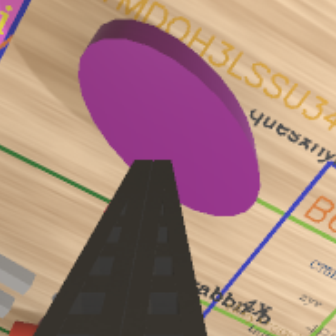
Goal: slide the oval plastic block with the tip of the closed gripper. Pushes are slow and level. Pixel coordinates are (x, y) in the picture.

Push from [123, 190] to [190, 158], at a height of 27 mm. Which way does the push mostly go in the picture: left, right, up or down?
right

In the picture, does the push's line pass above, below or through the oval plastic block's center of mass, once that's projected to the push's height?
Below it

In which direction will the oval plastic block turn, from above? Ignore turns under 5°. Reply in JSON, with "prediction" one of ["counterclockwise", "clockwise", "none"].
{"prediction": "counterclockwise"}
